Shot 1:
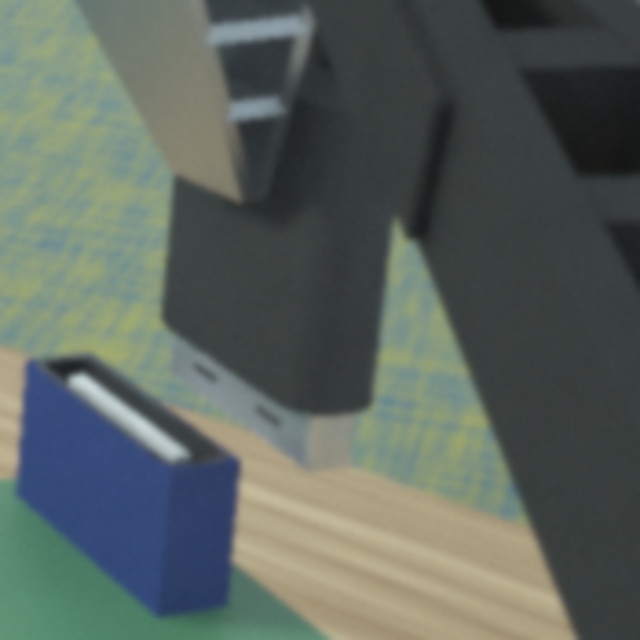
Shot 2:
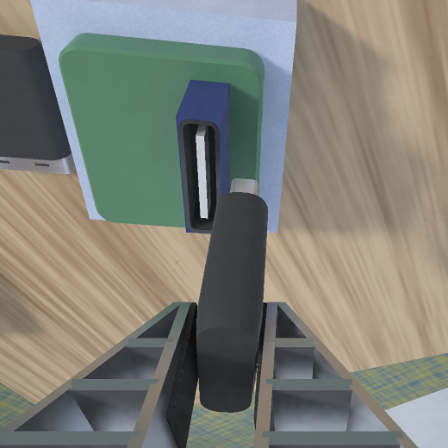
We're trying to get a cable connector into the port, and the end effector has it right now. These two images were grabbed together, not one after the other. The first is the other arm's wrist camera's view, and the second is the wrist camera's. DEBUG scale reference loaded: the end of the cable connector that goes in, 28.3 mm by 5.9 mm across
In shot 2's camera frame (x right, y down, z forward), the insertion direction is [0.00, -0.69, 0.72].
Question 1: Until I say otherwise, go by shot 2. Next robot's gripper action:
Move the cable connector 11.3 mm to the left and 9.0 mm nearer to the camera. Then push it straight in.

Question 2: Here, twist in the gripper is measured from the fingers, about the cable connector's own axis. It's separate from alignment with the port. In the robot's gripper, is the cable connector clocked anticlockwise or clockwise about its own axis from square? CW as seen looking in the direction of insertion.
clockwise
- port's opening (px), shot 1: (128, 407)
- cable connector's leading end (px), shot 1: (256, 417)
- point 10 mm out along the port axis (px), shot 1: (135, 326)
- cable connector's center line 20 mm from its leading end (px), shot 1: (273, 250)
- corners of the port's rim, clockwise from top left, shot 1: (39, 362), (87, 356), (225, 457), (174, 464)
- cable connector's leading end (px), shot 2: (243, 226)
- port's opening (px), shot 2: (201, 182)
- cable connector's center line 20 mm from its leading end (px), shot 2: (235, 288)
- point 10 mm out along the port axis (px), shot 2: (194, 209)
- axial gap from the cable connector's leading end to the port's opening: 2.2 mm
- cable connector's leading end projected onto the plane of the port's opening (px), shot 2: (243, 220)
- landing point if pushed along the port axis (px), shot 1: (254, 435)
